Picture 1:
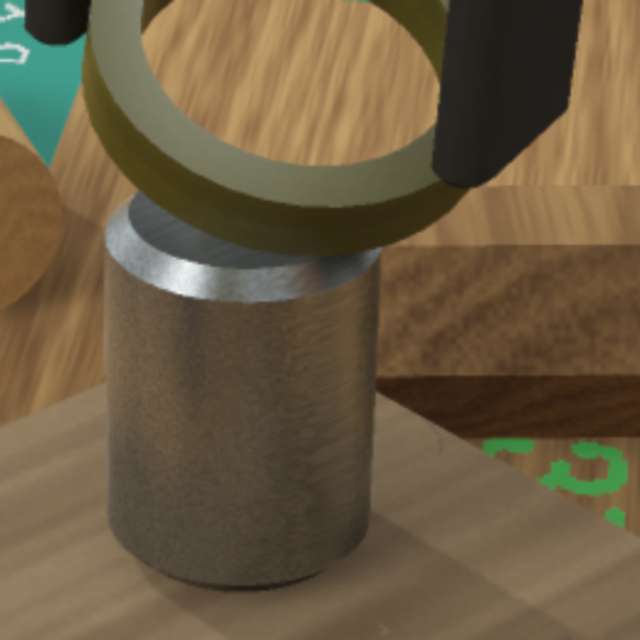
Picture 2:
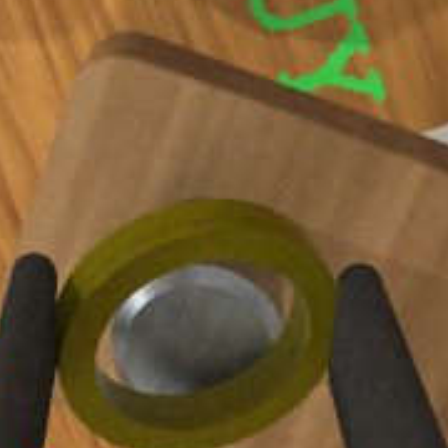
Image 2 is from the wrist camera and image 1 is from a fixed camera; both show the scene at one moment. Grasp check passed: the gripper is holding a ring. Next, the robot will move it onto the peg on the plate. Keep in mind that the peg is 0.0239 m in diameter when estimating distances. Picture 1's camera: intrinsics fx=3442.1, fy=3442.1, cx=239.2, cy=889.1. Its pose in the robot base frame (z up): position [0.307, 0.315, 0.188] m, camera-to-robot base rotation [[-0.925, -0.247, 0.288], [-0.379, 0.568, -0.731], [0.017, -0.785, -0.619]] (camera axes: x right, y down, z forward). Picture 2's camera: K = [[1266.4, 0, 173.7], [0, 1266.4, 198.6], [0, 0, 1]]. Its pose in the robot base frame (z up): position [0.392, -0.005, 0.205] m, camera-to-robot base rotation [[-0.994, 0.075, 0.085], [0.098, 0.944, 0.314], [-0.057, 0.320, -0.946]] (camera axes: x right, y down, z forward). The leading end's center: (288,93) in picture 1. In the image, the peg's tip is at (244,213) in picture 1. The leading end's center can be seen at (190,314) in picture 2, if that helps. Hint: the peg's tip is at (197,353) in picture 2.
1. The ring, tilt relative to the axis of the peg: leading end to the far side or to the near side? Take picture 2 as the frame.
near side

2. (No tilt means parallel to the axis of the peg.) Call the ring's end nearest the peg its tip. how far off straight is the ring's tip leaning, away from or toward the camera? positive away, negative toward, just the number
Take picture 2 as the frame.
-15°

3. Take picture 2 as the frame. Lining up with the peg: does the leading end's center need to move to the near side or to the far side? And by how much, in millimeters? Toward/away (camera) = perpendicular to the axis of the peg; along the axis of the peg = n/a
far side, 9 mm

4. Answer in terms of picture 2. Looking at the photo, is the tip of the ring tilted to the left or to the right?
To the left.

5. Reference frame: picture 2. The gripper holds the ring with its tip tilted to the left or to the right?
The tip is tilted to the left.
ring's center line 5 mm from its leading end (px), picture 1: (297,53)
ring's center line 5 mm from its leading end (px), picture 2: (201,340)
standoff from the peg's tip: 7 mm
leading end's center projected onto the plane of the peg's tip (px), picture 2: (193,292)
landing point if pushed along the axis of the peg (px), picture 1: (286,171)
